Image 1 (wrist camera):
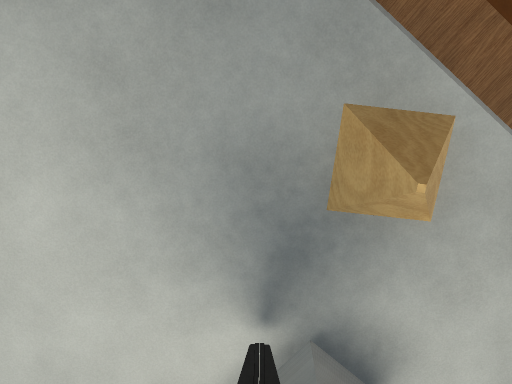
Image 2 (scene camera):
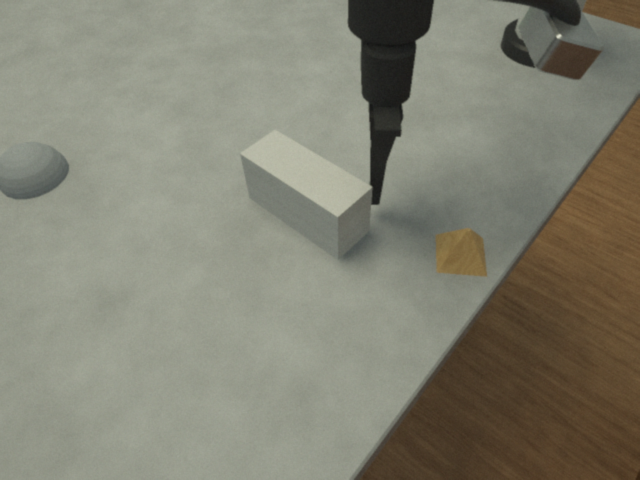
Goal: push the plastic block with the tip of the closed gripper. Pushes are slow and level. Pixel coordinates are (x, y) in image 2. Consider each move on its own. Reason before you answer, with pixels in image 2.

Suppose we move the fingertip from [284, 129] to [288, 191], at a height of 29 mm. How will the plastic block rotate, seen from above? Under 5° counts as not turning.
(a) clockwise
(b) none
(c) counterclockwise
Center of mass: [305, 193]
Looking along the push, its line passes 14 mm right of the center of mass.
Pushing on the right turns it counterclockwise.
Answer: c

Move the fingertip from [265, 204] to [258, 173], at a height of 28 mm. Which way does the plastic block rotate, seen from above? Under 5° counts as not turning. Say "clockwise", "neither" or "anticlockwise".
Center of mass: [305, 193]
Looking along the push, its line passes 35 mm left of the center of mass.
Pushing on the left turns it clockwise.
Answer: clockwise

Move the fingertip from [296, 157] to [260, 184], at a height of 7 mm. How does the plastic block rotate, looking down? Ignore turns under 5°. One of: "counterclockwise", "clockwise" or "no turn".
Center of mass: [305, 193]
Looking along the push, its line passes 54 mm right of the center of mass.
Pushing on the right turns it counterclockwise.
Answer: counterclockwise

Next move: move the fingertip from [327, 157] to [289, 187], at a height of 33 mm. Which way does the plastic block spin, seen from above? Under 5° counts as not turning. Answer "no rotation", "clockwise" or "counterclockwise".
Center of mass: [305, 193]
Looking along the push, its line passes 11 mm right of the center of mass.
Pushing on the right turns it counterclockwise.
Answer: counterclockwise

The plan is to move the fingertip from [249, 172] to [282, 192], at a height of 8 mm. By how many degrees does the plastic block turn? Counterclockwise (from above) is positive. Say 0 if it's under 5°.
Center of mass: [305, 193]
The line of the push goes through the center of mass.
That leaves almost no lever to turn it.
Answer: 0

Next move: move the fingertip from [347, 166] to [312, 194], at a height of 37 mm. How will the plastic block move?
Center of mass: [305, 193]
Looking along the push, its line passes 13 mm left of the center of mass.
Pushing on the left turns it clockwise.
Answer: It slides, and turns clockwise by about 30° (seen from above).

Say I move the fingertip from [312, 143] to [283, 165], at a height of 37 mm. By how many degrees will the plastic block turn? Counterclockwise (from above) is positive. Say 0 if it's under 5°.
Center of mass: [305, 193]
Looking along the push, its line passes 31 mm right of the center of mass.
Pushing on the right turns it counterclockwise.
Answer: 18

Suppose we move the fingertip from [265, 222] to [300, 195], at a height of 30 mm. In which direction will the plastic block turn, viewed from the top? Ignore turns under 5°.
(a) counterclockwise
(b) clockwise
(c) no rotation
Center of mass: [305, 193]
The line of the push goes through the center of mass.
That leaves almost no lever to turn it.
Answer: c
